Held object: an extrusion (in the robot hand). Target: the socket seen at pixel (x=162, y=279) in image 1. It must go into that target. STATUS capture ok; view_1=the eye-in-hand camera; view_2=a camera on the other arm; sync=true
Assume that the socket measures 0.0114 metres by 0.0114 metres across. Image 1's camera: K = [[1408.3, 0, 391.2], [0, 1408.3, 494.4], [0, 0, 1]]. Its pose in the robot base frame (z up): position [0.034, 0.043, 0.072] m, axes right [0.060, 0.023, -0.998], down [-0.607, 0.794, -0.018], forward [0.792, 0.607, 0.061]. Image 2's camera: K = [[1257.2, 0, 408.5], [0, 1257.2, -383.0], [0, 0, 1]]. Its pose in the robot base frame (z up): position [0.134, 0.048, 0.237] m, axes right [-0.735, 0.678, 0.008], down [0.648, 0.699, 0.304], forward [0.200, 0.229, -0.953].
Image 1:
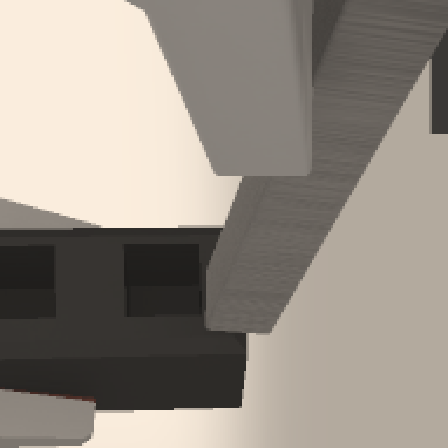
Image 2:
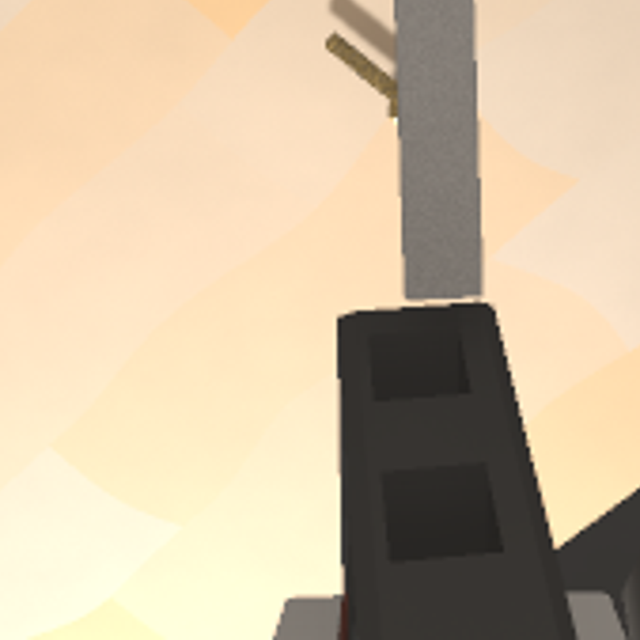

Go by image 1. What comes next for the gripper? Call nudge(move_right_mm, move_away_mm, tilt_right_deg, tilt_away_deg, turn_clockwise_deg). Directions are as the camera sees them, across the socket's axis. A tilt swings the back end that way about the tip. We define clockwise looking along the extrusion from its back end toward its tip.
nudge(-11.5, 3.9, -7, -1, -4)
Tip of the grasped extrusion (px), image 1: (239, 300)
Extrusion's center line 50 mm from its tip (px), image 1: (304, 163)
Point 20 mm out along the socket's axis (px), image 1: (159, 232)
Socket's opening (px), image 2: (417, 363)
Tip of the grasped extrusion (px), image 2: (442, 278)
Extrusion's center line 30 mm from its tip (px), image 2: (434, 45)
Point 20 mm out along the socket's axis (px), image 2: (415, 206)
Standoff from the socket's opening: 3 mm
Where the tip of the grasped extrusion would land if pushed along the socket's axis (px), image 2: (442, 299)
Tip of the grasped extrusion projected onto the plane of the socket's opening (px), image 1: (238, 306)
